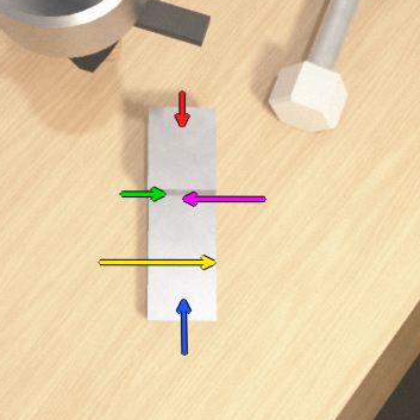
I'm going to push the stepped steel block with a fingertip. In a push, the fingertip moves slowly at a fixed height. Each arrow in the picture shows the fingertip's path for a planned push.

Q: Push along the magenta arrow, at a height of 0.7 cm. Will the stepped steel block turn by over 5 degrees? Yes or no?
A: No
